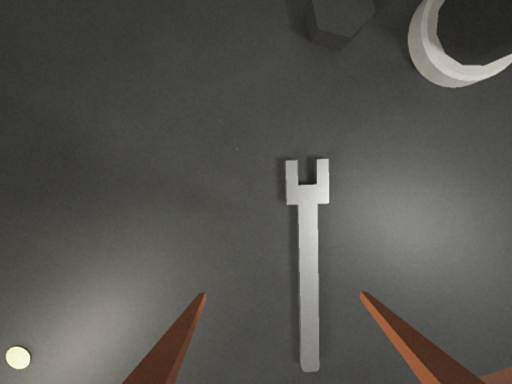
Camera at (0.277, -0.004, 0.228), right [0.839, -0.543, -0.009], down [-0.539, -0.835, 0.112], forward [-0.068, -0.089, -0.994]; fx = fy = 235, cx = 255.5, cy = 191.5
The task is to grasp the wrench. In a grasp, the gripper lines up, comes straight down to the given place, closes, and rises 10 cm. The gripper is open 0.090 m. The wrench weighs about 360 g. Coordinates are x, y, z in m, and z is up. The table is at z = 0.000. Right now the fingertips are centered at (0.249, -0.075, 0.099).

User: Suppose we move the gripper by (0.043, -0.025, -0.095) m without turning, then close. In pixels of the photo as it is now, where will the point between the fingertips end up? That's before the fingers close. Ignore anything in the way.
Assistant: (323, 240)

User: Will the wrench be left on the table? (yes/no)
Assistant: no

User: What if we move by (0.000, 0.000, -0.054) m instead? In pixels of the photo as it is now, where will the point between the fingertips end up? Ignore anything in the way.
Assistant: (275, 258)

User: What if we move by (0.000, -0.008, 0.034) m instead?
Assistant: (300, 352)

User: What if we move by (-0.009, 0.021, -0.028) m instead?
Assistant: (251, 255)

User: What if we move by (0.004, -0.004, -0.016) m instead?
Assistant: (288, 284)

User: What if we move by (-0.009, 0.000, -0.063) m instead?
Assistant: (266, 259)

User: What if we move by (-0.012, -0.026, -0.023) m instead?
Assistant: (285, 315)
